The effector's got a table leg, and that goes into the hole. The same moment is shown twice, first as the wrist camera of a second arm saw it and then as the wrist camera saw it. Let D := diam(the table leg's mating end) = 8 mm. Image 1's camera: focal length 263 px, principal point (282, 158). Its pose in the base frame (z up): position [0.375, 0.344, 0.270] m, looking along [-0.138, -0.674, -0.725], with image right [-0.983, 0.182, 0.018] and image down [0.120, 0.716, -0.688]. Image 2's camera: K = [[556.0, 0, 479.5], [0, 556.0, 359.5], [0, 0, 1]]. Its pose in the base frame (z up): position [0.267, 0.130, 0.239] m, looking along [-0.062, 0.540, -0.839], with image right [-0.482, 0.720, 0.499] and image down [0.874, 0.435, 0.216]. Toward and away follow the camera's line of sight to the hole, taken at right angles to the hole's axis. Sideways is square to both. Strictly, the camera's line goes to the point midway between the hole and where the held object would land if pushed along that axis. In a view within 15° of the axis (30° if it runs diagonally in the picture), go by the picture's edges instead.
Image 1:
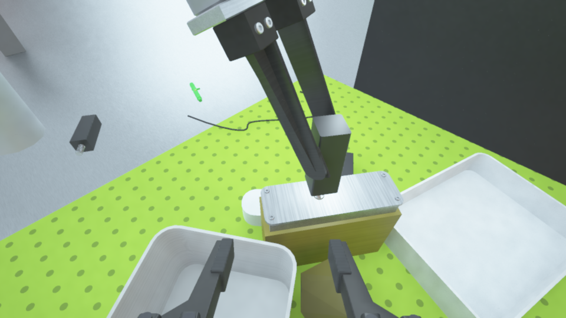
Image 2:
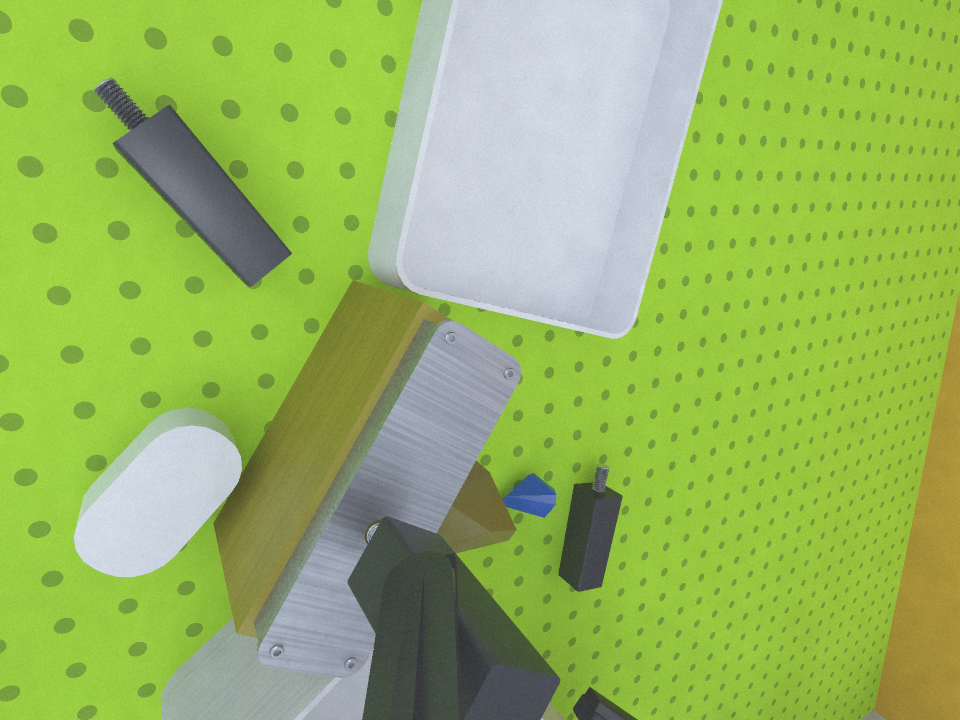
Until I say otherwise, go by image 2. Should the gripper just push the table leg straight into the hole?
Yes. It's lined up and straight, so guide it straight in.
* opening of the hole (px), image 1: (318, 195)
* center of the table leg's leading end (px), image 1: (318, 195)
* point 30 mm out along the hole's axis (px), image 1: (323, 172)
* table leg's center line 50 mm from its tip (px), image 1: (326, 152)
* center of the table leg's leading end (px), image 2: (378, 533)
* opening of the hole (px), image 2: (378, 533)
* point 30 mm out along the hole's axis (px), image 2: (417, 587)
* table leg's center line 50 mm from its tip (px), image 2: (449, 636)
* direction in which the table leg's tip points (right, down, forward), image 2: [-0.49, -0.22, 0.84]
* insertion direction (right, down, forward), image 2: [-0.50, -0.22, 0.84]
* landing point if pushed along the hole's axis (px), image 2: (378, 533)
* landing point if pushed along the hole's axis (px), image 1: (318, 195)
